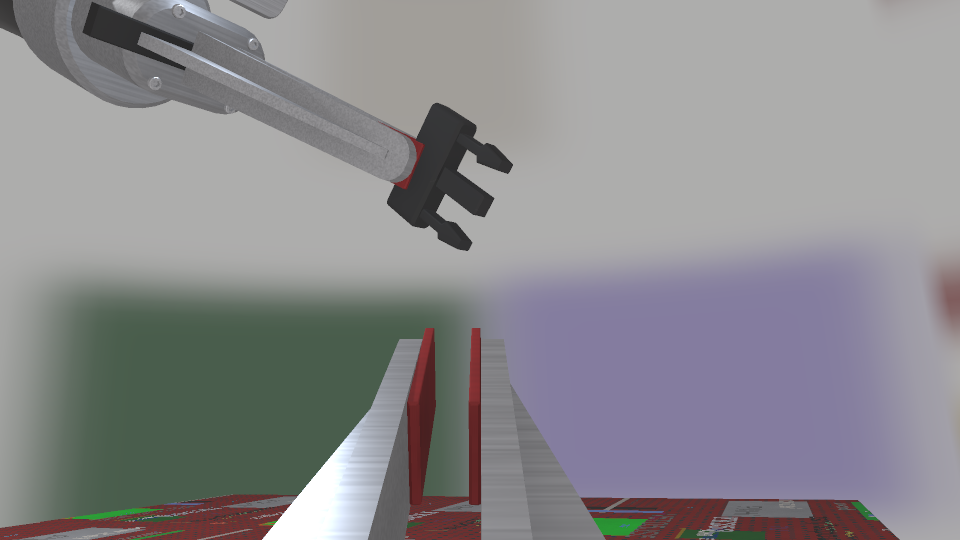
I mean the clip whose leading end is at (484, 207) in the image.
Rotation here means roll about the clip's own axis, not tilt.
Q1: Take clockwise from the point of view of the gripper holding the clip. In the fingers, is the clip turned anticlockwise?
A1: no

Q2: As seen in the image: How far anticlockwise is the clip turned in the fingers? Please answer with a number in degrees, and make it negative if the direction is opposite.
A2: 3.9

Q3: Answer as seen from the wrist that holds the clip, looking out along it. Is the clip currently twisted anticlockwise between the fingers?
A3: no

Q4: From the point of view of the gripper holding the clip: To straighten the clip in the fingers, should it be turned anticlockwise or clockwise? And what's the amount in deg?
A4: anticlockwise, 3.9 degrees
